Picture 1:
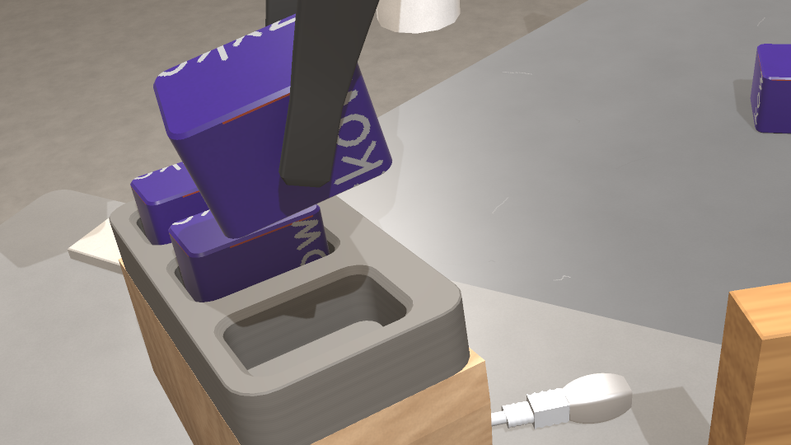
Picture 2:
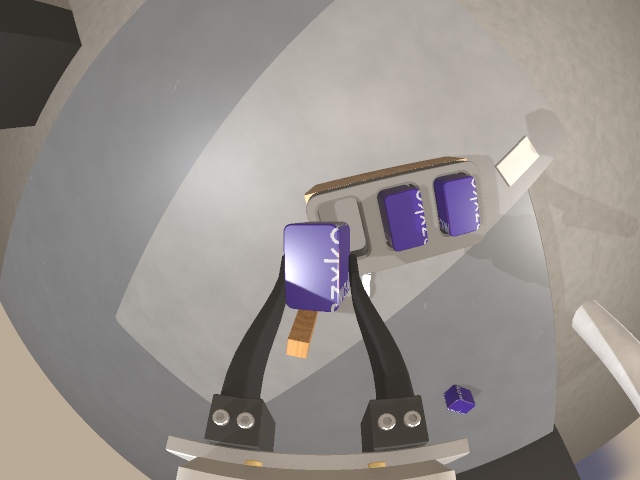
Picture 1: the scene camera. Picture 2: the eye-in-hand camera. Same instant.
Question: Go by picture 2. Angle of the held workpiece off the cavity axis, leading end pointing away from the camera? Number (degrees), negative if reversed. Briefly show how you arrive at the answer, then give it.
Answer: Leading end at [326, 258]
30 mm back along its center line: [311, 268]
If it were straight, that would be at [327, 280]
The difference has a component of 12.9 px towards the camera
At about 1.95 px/mm, that's 12.9 / 1.95 = 6.6 mm
Its rear end leans asin(6.6 / 30) = 13° that way, so its leading end points away from the camera
=> 13
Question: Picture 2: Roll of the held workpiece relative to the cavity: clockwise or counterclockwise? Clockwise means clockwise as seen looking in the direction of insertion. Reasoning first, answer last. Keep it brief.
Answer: Across its leading end, its midline runs from [326, 223] to [326, 292]
Matched to the cavity, that would run from [319, 224] to [334, 291]
So it's rolled about 13° clockwise
=> clockwise
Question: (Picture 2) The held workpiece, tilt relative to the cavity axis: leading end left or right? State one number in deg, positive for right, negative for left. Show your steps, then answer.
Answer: Leading end at [326, 258]
30 mm back along its center line: [311, 268]
If it were straight, that would be at [327, 280]
The difference has a component of 14.0 px left
At about 2.12 px/mm, that's 14.0 / 2.12 = 6.6 mm
Its rear end leans asin(6.6 / 30) = 13° that way, so its leading end points right
=> 13
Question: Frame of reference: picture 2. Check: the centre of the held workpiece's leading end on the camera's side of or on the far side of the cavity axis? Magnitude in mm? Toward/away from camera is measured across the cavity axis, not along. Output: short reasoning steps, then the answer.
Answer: Picture 2: leading end at [326, 258], cavity at [343, 231]
Picture 1: leading end at [298, 173], cavity at [313, 316]
Let g be the gap along the axis, d the offset away from picture 2's camera, and s the offset to the right in picture 2
s ≈ -13.4 mm
In picture 2 it looks 12.3 mm out along the axis: 0.26 g + 0.96 d + 0.12 s = 12.3
In picture 1 it looks 33.3 mm out along the axis: 0.85 g + 0.11 d + 0.52 s = 33.3
Solving: g = 47.2 mm, d = 1.7 mm
=> far side, 1.7 mm
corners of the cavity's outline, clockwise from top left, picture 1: [215, 324], [361, 264], [413, 308], [256, 378]
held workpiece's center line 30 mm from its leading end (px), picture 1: [252, 73]
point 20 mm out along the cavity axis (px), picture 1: [298, 252]
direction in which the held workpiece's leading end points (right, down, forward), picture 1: [0.26, 0.68, 0.69]
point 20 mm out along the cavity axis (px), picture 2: [346, 239]
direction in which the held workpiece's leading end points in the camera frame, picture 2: [0.26, -0.09, 0.96]
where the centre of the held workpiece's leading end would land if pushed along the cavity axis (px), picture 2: [326, 235]
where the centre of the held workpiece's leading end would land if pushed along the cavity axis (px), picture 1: [334, 338]
